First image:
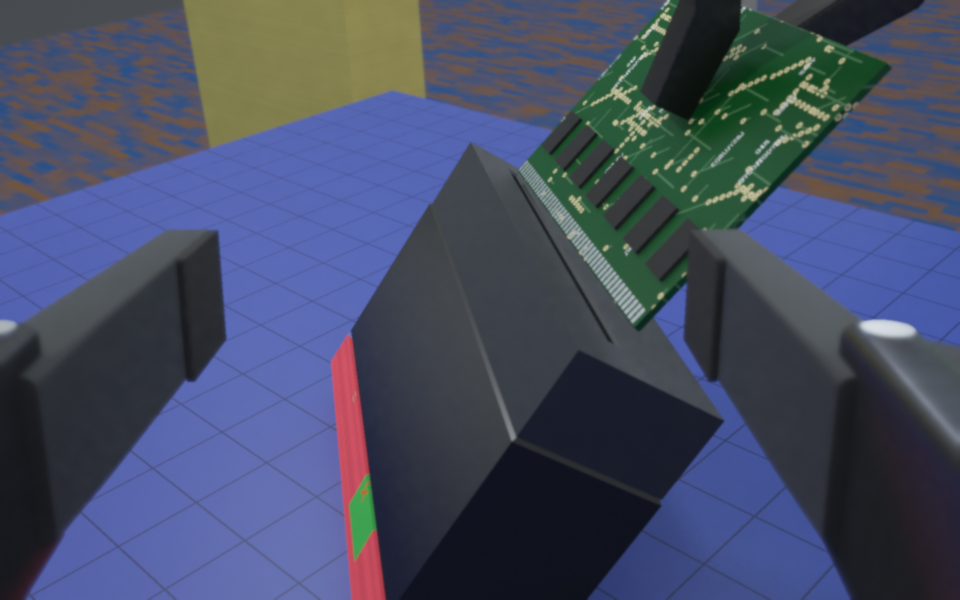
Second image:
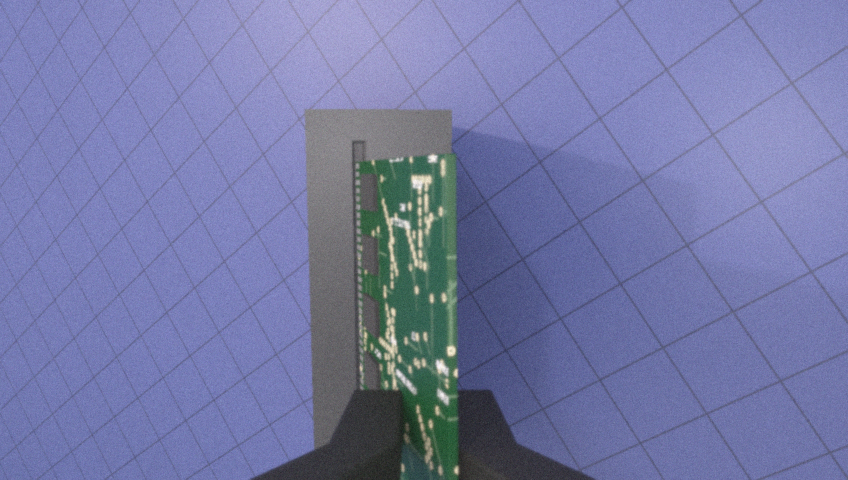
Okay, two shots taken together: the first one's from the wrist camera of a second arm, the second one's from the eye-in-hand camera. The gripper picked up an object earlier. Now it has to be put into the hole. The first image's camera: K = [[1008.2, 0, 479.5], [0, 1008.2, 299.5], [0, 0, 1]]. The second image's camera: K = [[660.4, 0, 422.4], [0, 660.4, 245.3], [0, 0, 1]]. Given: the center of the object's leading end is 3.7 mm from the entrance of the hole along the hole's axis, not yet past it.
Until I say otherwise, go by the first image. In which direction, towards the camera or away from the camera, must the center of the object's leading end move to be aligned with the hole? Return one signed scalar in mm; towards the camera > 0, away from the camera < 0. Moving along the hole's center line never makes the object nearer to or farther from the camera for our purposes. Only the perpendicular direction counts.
-3.8
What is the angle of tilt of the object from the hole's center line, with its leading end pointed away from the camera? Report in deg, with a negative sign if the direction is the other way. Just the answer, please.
-7
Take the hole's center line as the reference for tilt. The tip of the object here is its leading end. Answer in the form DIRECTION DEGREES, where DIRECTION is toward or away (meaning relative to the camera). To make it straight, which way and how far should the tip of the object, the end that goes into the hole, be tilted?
away 7
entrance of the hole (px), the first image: (554, 242)
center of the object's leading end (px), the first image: (567, 237)
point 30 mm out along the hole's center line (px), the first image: (625, 139)
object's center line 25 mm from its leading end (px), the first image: (639, 158)
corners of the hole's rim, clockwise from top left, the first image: (511, 172), (518, 176), (615, 340), (606, 335)
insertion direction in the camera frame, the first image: [-0.53, 0.79, 0.31]
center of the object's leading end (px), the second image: (362, 357)
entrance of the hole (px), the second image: (362, 337)
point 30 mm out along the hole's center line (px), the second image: (367, 376)
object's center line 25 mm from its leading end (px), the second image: (387, 387)
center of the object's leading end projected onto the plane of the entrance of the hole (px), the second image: (362, 352)
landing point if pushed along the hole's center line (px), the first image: (558, 249)
